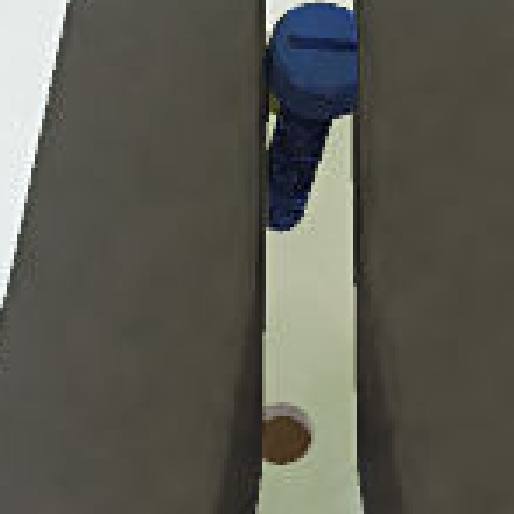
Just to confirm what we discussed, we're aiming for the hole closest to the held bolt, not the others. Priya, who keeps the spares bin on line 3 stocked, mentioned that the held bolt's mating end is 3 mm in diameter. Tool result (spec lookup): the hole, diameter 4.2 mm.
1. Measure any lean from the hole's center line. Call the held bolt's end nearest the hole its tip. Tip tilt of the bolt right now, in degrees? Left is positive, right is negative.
+9°
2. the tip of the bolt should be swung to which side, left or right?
right
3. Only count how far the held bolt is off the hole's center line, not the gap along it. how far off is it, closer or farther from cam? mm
farther, 3 mm
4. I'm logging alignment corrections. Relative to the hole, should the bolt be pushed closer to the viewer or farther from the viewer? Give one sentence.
It should be pushed closer to the viewer.
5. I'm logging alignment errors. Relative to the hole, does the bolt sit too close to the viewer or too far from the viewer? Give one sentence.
It sits too far from the viewer.
